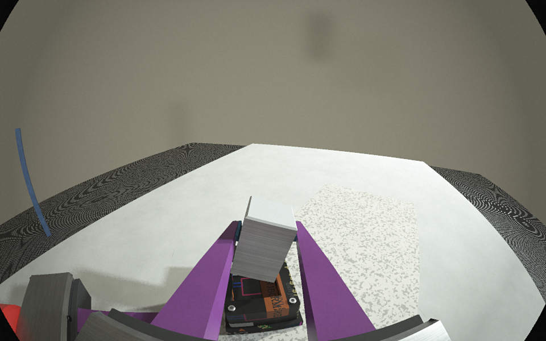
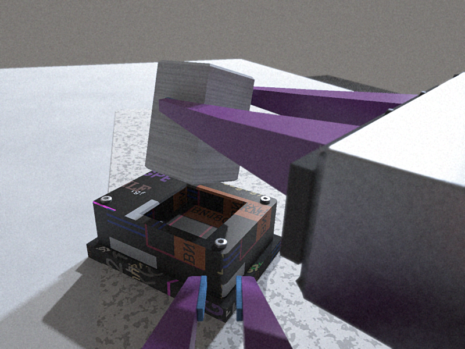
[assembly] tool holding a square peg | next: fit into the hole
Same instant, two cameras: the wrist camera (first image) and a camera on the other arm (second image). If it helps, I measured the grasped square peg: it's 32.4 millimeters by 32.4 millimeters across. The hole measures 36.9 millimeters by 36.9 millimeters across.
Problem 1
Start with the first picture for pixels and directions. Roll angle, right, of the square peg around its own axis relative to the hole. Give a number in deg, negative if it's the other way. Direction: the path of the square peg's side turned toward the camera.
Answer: -10
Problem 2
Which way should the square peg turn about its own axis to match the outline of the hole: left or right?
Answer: right
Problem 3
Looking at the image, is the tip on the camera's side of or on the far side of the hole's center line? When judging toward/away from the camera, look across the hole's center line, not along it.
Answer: far side
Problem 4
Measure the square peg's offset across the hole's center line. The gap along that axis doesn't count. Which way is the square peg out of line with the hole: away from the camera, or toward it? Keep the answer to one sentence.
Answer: It is out of line away from the camera.
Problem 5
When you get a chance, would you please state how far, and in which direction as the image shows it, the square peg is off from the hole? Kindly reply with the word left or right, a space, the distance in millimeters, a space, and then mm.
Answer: right 1.1 mm
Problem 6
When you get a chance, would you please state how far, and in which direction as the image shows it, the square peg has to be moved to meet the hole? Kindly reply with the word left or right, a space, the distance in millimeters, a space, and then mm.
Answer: left 1.1 mm
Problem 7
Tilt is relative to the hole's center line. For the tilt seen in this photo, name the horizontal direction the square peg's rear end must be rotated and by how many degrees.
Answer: Left, 17°
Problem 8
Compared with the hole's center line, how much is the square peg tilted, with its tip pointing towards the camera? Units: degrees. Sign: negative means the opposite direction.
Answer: 2
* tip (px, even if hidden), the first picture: [253, 264]
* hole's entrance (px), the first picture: [253, 280]
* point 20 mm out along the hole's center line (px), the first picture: [252, 265]
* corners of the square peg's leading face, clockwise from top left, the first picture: [237, 248], [271, 256], [271, 282], [231, 273]
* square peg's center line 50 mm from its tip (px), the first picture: [271, 212]
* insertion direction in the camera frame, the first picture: [0.00, 0.94, 0.33]
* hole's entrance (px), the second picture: [195, 207]
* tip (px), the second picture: [191, 175]
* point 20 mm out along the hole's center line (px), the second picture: [195, 171]
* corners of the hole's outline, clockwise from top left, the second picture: [142, 213], [187, 184], [244, 202], [205, 237]
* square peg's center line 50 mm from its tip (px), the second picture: [207, 71]
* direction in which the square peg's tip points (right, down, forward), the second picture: [-0.16, 0.97, 0.17]
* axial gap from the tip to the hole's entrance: 17.0 mm
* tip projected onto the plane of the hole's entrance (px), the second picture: [191, 205]
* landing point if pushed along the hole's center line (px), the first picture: [254, 277]
